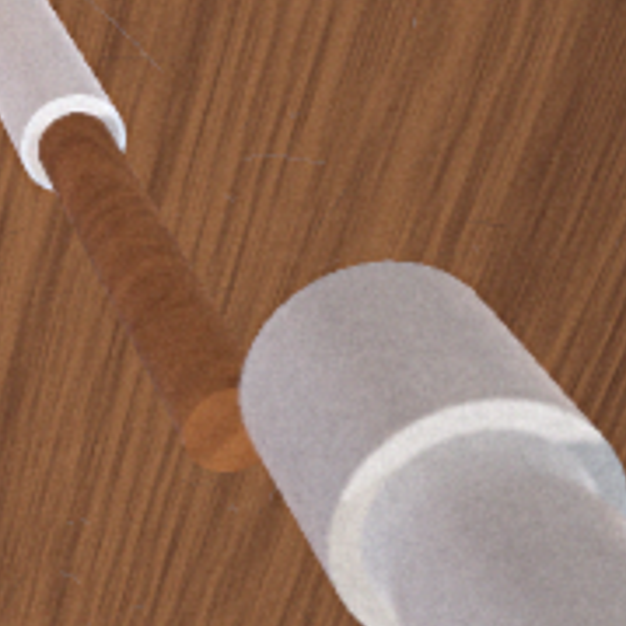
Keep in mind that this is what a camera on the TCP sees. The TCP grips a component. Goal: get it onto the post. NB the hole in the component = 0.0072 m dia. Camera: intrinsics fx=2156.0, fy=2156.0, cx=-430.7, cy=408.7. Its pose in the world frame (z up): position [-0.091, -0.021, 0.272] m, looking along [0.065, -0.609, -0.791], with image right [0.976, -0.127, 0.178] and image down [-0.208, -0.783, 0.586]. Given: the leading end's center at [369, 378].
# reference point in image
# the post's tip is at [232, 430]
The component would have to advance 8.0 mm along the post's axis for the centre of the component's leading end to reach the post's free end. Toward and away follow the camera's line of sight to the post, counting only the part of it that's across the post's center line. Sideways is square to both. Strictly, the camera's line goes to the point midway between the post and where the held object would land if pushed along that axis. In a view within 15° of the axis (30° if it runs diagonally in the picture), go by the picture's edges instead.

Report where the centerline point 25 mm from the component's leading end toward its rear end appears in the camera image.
[507, 572]

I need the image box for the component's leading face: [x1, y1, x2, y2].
[239, 259, 500, 490]

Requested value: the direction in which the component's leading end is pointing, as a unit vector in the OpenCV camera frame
[0.02, -0.45, 0.89]

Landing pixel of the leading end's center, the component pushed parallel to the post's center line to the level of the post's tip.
[331, 324]

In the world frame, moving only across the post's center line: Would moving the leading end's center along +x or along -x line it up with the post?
-x

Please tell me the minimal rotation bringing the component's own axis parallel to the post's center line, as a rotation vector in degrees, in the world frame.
[2, 1, 0]

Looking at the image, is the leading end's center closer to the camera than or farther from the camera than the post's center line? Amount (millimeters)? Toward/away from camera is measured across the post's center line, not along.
Closer, 4 mm

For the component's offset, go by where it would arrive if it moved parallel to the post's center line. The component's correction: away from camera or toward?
Away from the camera.

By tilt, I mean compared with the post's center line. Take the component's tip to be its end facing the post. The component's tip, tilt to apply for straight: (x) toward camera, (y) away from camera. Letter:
x

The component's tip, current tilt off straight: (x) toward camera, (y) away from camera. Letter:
y

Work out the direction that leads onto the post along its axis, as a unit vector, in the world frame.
[0.15, -0.16, -0.98]
